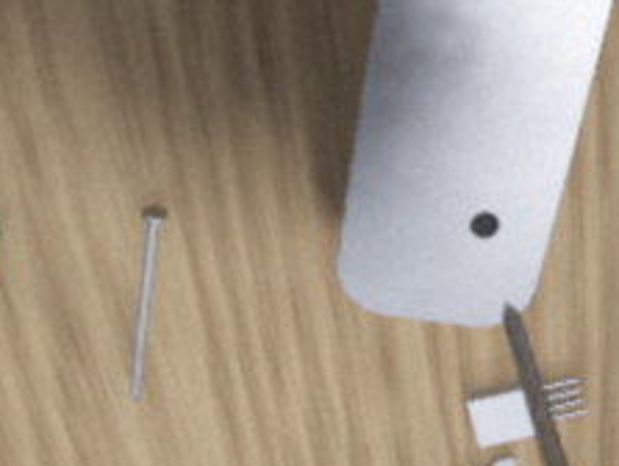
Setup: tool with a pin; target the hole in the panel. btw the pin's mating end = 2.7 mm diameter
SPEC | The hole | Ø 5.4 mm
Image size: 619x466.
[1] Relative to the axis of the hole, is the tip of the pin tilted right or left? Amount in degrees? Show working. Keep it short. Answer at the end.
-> Tip at [506, 301]
30 mm back along its center line: [548, 442]
If it were straight, that would be at [535, 446]
The difference has a component of 13.4 px right
At about 9.13 px/mm, that's 13.4 / 9.13 = 1.5 mm
Its tail end leans asin(1.5 / 30) = 3° that way, so its tip points left
Answer: 3° left
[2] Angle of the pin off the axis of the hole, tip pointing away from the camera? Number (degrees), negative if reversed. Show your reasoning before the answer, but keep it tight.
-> Tip at [506, 301]
30 mm back along its center line: [548, 442]
If it were straight, that would be at [535, 446]
The difference has a component of 0.9 px toward the camera
At about 6.64 px/mm, that's 0.9 / 6.64 = 0.1 mm
Its tail end leans asin(0.1 / 30) = 0° that way
Answer: 0
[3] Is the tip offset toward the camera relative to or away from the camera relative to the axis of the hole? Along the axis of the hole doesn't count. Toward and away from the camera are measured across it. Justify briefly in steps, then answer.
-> Tip at [506, 301], hole at [485, 225]
Gap along the axis ≈ 44.5 mm
Pushed straight in, it lands at [479, 171]
Its miss has a component of 53.9 px toward the camera
Scale that way ≈ 4.85 px/mm
Offset = 53.9 / 4.85 = 11.1 mm
Answer: Toward
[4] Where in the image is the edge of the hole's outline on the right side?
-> [499, 222]
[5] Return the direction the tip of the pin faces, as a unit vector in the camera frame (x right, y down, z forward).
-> [-0.08, -0.41, 0.91]
